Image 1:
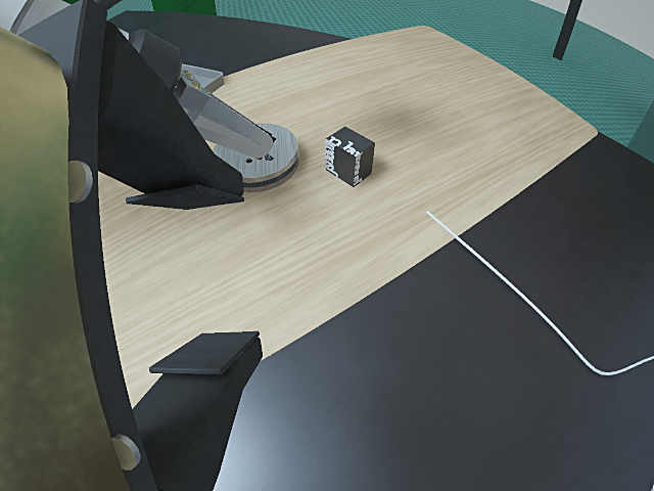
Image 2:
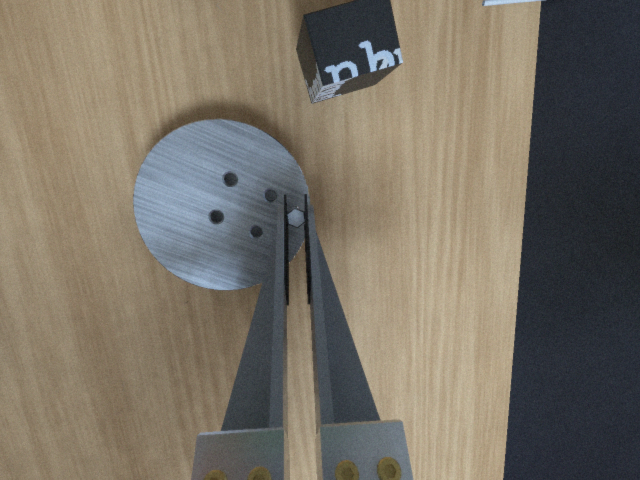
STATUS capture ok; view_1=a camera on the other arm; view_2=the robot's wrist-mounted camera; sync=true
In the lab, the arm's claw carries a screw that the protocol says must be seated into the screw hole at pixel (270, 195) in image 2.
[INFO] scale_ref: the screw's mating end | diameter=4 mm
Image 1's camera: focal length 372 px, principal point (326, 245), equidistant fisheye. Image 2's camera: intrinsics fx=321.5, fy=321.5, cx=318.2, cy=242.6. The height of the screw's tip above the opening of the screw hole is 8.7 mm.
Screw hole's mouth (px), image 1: (270, 158)
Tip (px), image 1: (267, 159)
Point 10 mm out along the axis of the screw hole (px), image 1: (268, 148)
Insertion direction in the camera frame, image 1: [0.00, 0.58, 0.81]
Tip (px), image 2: (295, 210)
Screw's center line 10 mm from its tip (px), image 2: (296, 214)
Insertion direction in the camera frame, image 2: [-0.14, -0.22, 0.96]
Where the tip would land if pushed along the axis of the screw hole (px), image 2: (294, 208)
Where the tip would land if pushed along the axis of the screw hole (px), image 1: (268, 167)

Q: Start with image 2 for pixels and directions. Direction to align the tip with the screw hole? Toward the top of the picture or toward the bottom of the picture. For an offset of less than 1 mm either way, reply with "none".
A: Up
